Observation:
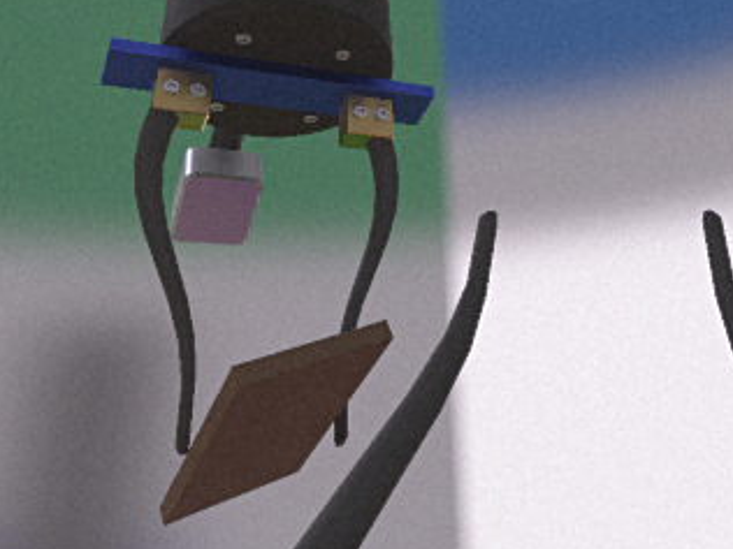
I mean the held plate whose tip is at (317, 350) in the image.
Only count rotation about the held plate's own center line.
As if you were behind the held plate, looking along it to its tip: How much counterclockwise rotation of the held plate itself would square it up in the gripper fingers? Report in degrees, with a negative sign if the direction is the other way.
+18
